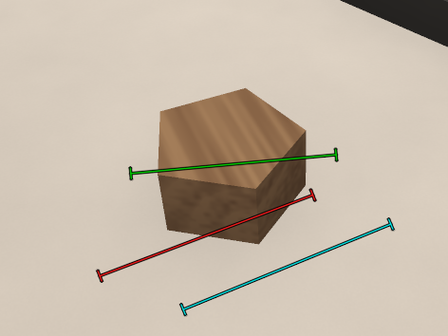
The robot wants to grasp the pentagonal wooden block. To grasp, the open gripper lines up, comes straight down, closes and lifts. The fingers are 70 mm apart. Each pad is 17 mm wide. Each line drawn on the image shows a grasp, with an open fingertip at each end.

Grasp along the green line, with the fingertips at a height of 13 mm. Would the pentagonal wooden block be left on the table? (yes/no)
no
